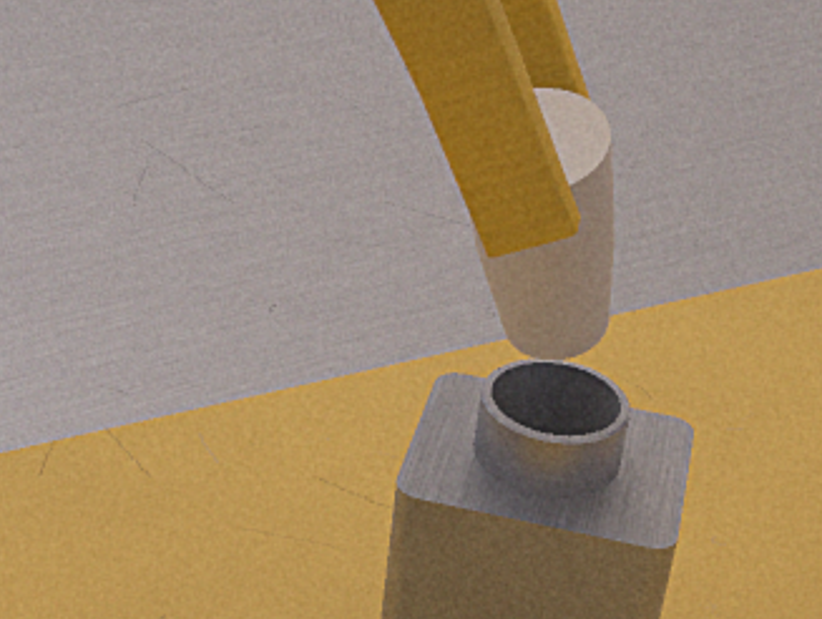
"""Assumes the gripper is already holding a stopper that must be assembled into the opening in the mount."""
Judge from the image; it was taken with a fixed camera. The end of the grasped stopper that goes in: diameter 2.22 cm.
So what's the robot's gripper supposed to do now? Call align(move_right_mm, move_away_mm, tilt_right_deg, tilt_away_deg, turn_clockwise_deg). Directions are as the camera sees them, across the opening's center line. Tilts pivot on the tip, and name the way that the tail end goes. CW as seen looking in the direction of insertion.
align(2.1, 0.6, 11, 18, 0)

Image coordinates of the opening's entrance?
(556, 398)

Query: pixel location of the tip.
(556, 320)

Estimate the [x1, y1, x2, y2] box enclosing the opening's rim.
[491, 362, 620, 435]

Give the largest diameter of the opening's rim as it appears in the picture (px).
131

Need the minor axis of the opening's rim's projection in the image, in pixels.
71

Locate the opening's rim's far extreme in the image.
(561, 364)

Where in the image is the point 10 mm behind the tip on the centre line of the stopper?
(550, 279)

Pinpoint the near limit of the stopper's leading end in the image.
(553, 360)

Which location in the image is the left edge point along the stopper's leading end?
(504, 318)

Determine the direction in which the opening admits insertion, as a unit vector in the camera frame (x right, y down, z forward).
[-0.10, 0.84, 0.53]

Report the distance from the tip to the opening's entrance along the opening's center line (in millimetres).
15.6

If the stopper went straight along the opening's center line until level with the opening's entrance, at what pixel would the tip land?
(543, 398)

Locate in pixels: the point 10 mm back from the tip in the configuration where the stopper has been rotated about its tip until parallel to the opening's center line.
(564, 268)

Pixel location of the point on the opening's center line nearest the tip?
(569, 320)
